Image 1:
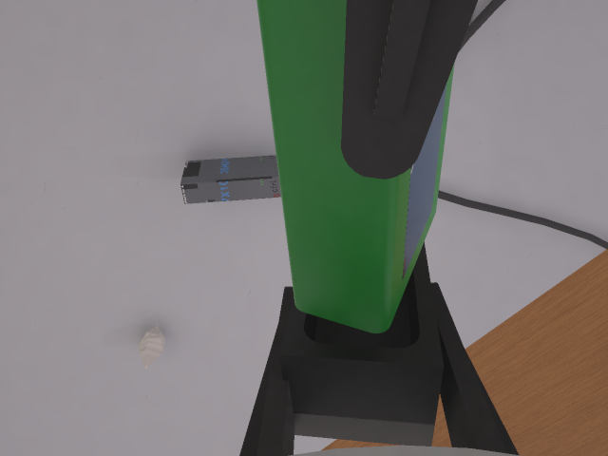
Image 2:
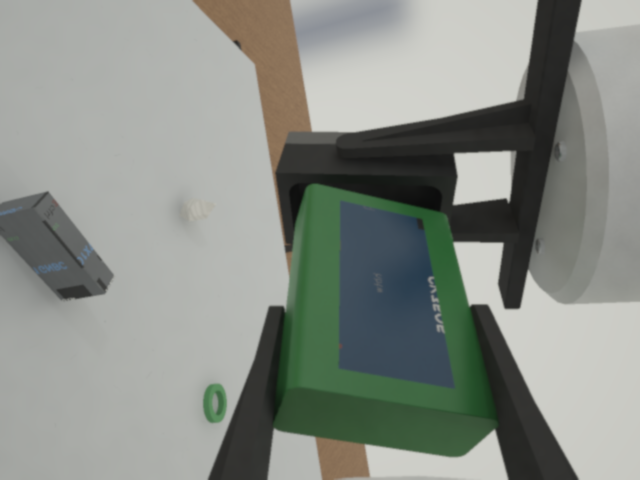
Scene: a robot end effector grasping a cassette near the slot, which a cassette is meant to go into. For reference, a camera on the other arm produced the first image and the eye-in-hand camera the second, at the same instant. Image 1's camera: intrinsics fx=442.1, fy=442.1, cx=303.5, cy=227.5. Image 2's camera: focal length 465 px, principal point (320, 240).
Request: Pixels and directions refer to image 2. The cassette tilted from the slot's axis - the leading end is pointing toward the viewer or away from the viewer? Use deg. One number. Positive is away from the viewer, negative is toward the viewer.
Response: 0

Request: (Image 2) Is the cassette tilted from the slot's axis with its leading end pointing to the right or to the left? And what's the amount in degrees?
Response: Left, 5 degrees

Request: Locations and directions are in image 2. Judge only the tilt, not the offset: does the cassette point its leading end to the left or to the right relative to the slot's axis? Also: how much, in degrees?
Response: Left, 5 degrees

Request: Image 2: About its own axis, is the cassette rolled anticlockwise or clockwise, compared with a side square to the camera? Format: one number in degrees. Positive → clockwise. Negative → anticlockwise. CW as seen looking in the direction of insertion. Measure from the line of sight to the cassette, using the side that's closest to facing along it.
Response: 21

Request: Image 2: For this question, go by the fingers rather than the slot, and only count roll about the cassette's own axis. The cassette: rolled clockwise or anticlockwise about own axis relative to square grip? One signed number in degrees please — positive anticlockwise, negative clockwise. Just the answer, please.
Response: -18

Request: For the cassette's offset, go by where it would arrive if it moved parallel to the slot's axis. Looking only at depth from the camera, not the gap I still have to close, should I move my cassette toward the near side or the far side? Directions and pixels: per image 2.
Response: Toward the far side.

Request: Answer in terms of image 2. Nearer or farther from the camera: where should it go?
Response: farther

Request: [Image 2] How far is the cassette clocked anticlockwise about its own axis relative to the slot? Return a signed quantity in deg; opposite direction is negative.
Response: -18
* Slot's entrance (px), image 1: (363, 269)
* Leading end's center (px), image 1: (372, 251)
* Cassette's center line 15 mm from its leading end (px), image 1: (374, 190)
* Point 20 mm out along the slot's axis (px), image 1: (364, 189)
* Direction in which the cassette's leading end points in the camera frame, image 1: [0.08, 0.80, 0.60]
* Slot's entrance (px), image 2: (363, 213)
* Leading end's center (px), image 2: (370, 222)
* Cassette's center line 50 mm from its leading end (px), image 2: (380, 376)
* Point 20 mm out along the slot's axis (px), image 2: (360, 260)
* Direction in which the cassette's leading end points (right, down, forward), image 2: [0.04, -0.68, 0.73]
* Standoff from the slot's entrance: 6.5 mm
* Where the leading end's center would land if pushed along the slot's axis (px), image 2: (371, 208)
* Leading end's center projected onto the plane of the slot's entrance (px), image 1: (372, 275)
